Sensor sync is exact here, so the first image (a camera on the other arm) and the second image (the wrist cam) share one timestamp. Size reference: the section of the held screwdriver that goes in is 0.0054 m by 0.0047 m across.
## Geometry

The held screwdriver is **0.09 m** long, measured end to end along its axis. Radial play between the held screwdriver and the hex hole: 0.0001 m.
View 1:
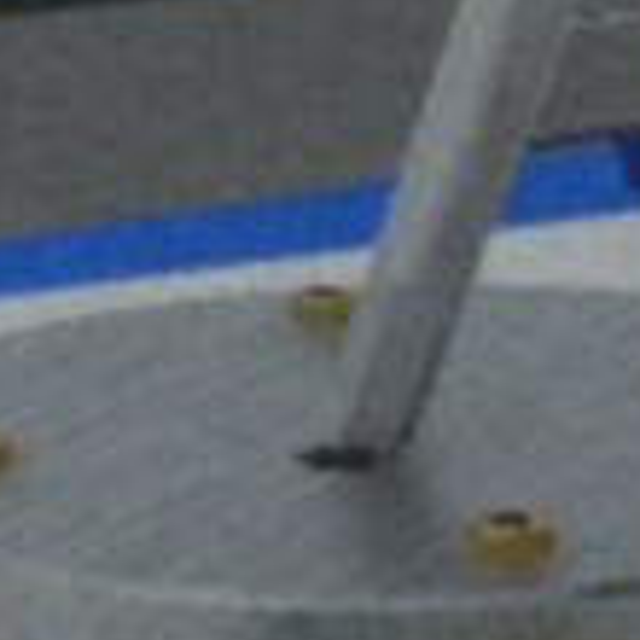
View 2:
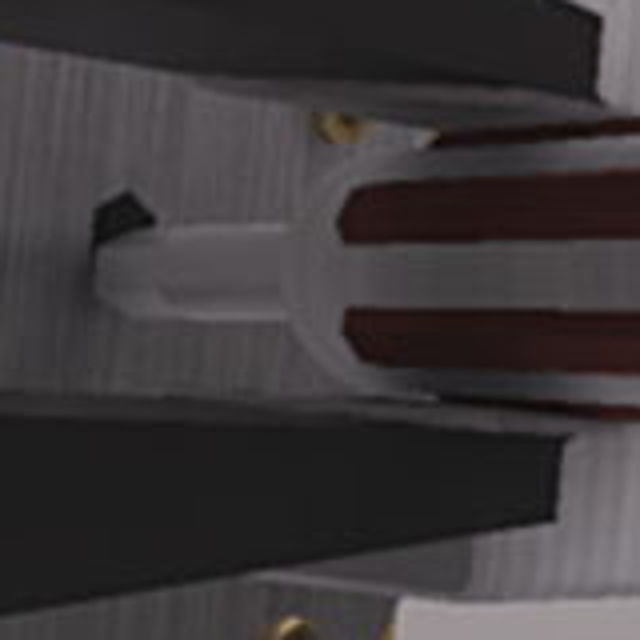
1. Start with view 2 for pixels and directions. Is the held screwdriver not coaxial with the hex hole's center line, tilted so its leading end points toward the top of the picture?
no
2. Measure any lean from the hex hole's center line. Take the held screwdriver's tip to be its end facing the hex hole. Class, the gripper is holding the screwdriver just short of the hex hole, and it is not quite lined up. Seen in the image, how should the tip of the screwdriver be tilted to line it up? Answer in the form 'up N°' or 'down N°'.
up 2°
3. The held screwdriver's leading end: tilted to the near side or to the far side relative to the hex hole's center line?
far side
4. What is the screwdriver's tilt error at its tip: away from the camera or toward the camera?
The tip is off by 23° away from the camera.
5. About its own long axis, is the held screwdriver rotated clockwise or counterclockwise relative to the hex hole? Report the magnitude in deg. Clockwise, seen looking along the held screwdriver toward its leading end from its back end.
0 degrees
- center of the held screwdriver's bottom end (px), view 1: [365, 429]
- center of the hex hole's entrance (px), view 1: [344, 457]
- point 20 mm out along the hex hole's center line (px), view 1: [332, 77]
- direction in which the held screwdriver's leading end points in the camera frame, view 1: [-0.33, 0.75, 0.57]
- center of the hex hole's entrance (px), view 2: [123, 236]
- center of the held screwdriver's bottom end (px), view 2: [132, 273]
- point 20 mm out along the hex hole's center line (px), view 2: [383, 255]
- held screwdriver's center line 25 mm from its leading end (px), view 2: [314, 272]
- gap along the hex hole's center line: 1.0 mm
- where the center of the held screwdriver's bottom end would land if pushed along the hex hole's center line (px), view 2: [119, 272]
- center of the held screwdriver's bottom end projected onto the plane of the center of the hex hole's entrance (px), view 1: [365, 447]
